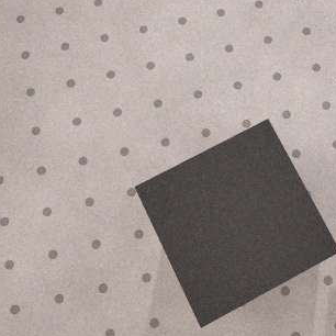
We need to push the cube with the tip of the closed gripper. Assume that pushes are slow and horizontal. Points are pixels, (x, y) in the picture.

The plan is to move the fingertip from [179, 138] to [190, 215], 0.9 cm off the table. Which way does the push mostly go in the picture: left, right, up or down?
down

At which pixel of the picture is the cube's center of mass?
[241, 220]

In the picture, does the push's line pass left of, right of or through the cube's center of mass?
Left of it

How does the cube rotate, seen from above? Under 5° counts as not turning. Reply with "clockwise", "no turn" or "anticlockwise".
anticlockwise
